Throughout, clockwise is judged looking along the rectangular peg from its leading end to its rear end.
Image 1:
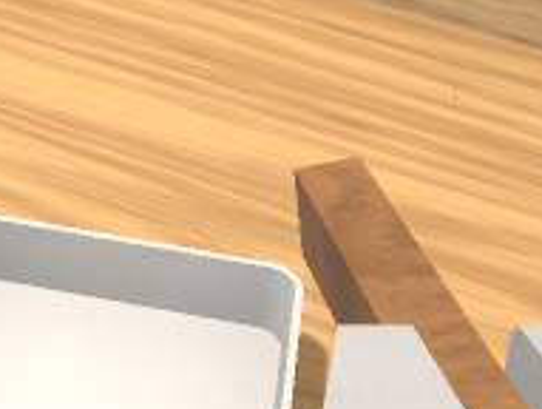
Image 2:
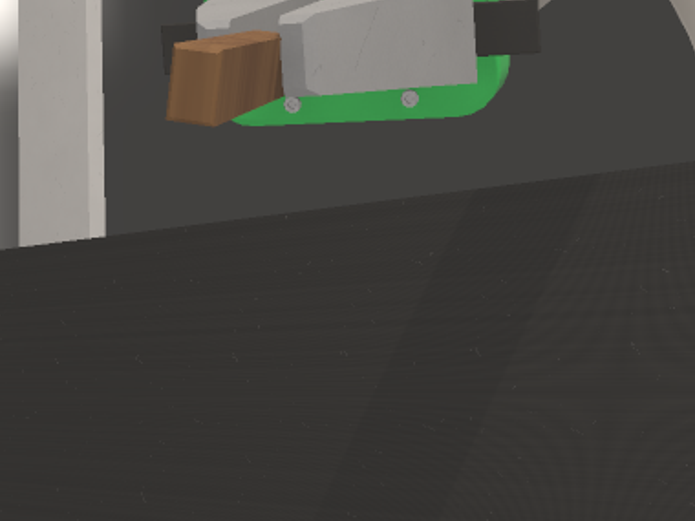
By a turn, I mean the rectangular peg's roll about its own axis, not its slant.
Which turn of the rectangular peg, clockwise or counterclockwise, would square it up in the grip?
Counterclockwise
